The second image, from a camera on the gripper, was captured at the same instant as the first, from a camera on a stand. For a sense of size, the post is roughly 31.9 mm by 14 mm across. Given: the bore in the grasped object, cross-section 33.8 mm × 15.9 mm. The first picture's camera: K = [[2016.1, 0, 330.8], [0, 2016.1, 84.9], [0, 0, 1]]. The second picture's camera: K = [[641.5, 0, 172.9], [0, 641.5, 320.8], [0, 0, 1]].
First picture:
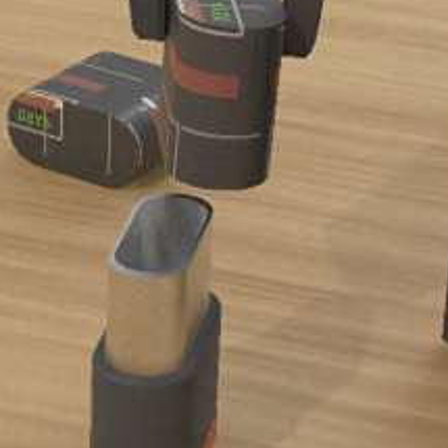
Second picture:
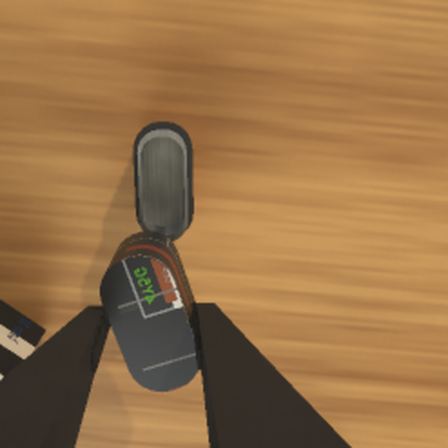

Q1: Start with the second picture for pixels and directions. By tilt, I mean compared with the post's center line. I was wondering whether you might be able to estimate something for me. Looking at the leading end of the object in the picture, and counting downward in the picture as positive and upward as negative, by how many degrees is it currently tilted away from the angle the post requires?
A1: -3.0°
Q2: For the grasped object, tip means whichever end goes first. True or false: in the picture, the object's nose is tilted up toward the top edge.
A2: True
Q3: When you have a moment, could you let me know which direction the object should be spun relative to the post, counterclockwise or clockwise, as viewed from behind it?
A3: Clockwise
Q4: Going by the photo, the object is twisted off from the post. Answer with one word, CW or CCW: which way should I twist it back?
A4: CW
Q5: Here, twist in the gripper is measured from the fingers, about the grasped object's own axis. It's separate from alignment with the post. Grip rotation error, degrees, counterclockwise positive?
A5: +17.6°
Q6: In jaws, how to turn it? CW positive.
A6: +17.6°
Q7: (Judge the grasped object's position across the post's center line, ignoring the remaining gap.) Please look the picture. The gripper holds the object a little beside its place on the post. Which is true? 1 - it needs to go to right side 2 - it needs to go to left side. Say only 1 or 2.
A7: 1
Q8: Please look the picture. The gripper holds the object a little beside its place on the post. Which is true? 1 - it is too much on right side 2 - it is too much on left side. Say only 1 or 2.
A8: 2
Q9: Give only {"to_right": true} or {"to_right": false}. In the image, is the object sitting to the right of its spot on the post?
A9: {"to_right": false}
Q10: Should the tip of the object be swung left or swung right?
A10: It should be swung left.
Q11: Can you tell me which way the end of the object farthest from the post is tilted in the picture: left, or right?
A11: Left
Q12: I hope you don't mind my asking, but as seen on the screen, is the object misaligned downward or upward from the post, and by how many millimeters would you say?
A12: Downward, 30.0 mm
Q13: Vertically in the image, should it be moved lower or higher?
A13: Higher
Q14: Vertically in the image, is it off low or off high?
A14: Low
